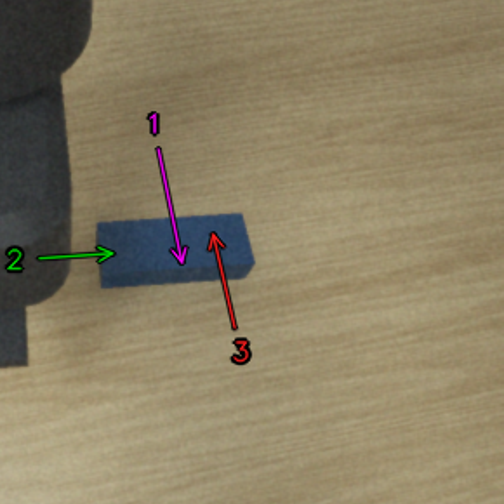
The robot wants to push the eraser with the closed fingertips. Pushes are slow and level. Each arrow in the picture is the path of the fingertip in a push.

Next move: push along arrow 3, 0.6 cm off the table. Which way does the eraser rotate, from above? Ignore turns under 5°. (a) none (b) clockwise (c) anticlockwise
c
